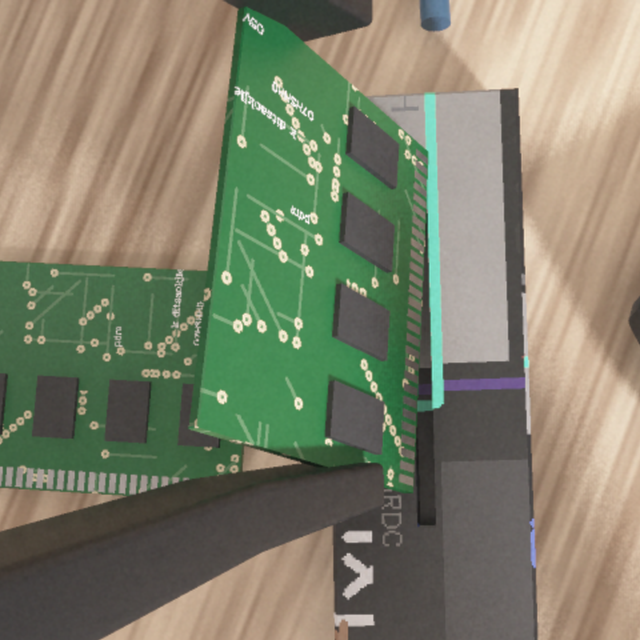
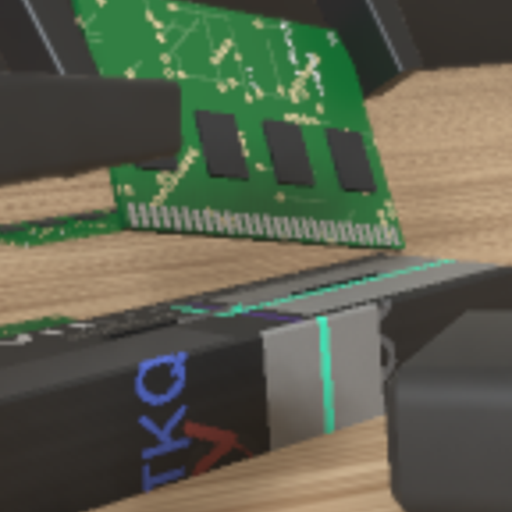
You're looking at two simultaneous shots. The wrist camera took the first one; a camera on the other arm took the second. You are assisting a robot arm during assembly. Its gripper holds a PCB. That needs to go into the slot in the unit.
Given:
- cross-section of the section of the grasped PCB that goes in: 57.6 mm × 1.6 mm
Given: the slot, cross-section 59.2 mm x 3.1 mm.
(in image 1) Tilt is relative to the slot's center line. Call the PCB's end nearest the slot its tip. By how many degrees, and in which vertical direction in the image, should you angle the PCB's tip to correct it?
11° up
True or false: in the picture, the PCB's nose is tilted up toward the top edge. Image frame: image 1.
False
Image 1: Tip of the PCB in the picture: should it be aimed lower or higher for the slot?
higher
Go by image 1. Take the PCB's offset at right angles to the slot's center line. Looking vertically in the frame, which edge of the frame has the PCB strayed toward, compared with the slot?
The top edge
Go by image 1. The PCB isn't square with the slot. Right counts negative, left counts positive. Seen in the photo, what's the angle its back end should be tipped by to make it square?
-29°
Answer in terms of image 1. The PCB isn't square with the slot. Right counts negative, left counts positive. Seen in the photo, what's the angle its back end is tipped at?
29°
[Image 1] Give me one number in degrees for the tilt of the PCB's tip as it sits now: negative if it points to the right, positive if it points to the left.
-29°
